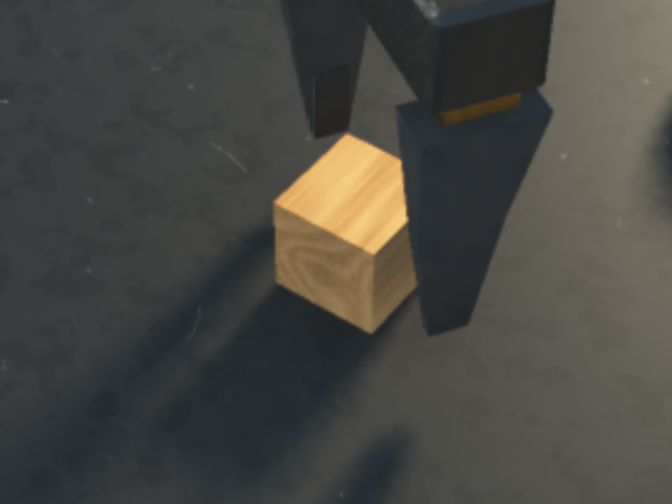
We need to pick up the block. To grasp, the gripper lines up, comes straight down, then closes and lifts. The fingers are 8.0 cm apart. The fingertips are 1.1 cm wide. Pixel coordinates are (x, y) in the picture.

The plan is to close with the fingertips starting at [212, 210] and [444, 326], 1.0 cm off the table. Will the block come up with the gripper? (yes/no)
yes
